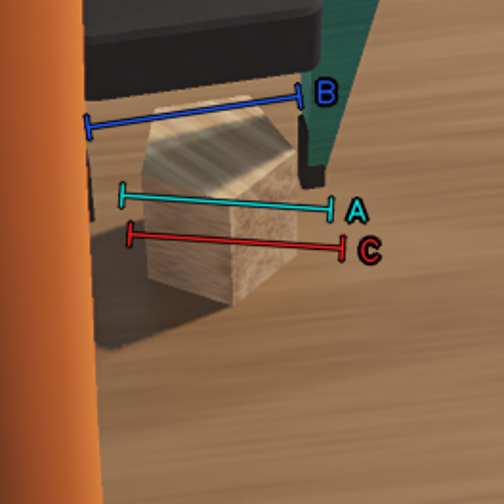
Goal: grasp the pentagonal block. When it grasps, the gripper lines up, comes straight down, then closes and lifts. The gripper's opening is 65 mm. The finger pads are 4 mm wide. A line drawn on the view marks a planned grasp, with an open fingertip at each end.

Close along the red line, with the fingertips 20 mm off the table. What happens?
It's held firmly, and lifts cleanly.
